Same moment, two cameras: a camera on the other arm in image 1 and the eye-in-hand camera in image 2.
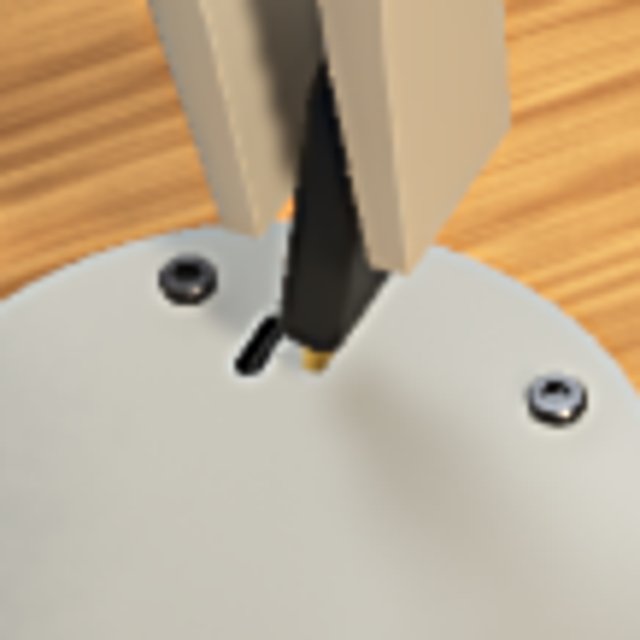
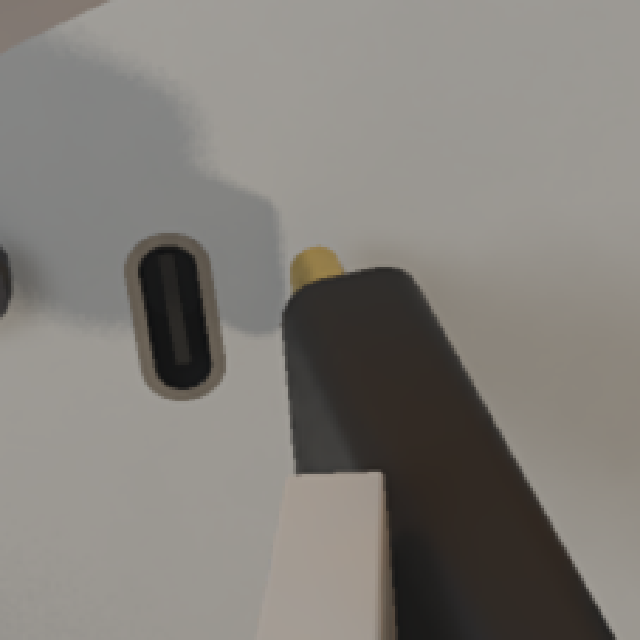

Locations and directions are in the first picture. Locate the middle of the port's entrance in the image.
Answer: (261, 345)
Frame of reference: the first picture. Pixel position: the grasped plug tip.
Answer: (327, 344)
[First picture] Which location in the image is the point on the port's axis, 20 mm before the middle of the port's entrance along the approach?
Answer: (248, 203)
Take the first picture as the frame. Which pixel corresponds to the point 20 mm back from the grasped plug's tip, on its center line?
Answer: (348, 213)
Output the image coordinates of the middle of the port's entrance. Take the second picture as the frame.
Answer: (175, 318)
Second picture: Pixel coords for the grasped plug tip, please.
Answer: (317, 315)
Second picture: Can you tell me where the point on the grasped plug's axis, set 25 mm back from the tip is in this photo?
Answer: (464, 608)
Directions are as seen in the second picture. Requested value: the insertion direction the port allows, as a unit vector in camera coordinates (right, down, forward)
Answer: [-0.11, -0.62, 0.78]
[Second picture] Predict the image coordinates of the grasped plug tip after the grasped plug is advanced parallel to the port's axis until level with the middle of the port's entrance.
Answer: (312, 287)
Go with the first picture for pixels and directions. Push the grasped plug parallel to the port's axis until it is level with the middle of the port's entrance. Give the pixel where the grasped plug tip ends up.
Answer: (328, 362)
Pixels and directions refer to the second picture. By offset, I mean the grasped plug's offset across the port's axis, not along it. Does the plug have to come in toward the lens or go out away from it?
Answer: out
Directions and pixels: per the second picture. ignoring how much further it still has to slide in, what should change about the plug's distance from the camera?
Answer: make it farther
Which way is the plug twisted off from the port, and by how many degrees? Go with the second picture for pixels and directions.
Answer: Clockwise, 2°
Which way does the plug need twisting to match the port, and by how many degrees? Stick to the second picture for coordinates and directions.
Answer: Counterclockwise, 2°
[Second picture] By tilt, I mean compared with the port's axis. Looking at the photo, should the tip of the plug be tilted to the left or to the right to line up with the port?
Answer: To the right.
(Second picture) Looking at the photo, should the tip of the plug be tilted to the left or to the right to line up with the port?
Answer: To the right.
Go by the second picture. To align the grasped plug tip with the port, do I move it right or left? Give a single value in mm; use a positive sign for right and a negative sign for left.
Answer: -7.1
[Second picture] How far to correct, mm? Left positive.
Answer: 7.1 mm
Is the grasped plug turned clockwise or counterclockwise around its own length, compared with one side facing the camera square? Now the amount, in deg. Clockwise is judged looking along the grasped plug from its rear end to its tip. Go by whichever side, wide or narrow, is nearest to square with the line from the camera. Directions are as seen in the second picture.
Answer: clockwise, 18 degrees
